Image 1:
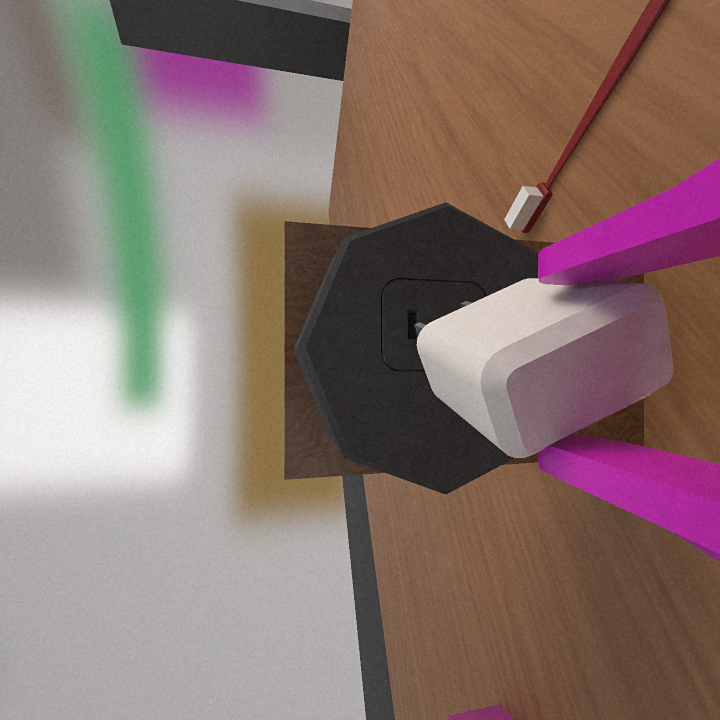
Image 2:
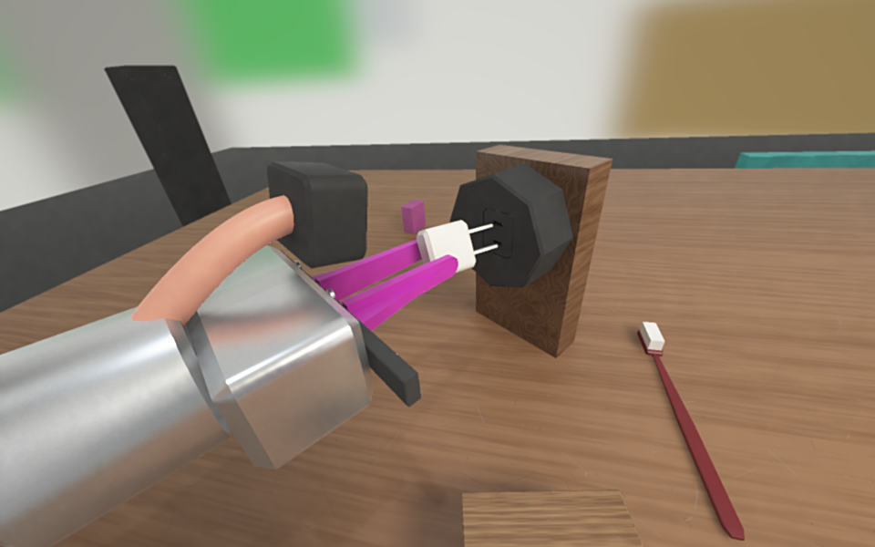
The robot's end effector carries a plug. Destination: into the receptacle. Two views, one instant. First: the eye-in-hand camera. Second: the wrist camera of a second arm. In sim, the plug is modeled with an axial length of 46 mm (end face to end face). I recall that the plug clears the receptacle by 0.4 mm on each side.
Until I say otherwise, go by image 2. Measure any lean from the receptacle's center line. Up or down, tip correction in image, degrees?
Up 8.3°

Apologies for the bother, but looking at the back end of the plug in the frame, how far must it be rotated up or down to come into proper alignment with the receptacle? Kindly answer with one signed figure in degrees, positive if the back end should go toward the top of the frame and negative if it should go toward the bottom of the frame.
-8.3°

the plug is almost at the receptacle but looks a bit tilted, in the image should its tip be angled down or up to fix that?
its tip should be angled up.

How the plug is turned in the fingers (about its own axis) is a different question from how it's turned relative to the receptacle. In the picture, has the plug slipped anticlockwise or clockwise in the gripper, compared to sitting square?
anticlockwise

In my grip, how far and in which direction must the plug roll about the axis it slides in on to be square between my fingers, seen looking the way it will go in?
25.4° clockwise

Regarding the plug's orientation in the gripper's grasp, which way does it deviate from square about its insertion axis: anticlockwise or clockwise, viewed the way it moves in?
Anticlockwise

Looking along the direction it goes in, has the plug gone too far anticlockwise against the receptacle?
Yes

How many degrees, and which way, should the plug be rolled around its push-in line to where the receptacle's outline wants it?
25.4° clockwise.

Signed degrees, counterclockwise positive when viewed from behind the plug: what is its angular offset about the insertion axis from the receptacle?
+25.4

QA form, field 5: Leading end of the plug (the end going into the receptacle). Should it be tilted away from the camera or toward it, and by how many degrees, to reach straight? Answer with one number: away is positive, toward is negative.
11.3°

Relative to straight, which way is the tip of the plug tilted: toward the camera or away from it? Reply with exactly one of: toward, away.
toward
